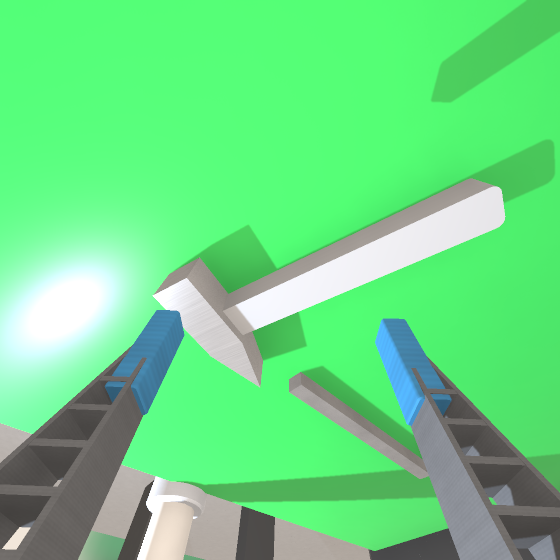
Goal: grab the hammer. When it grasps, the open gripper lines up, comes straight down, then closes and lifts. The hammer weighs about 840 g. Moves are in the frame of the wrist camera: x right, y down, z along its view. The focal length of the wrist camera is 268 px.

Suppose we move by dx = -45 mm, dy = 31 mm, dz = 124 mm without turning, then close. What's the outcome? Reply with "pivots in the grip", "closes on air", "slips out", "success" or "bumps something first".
pivots in the grip

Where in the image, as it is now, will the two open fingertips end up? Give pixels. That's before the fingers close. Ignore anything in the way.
(182, 335) and (279, 339)

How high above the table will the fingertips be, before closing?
7 mm

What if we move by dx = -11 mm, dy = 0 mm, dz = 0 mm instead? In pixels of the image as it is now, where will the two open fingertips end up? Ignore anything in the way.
(158, 323) and (353, 331)

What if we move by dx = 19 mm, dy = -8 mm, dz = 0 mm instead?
(223, 306) and (418, 314)

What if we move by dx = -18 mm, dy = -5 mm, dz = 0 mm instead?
(143, 312) and (338, 319)

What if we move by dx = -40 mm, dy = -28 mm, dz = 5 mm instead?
(101, 263) and (289, 270)
